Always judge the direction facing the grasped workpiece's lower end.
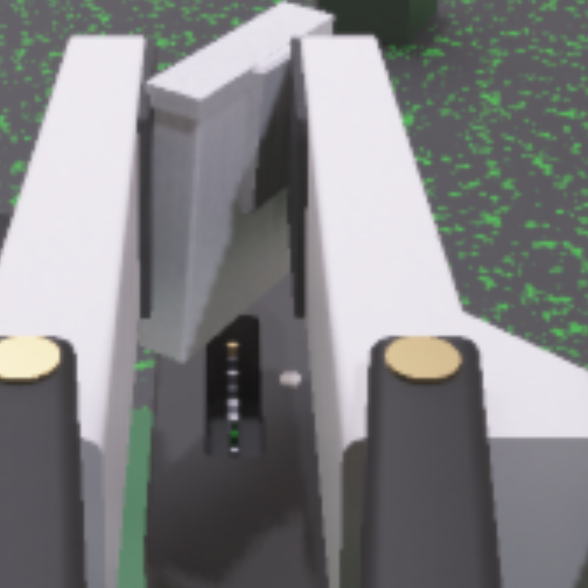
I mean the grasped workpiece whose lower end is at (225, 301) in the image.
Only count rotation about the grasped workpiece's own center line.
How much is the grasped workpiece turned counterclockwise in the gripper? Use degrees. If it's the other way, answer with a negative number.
31
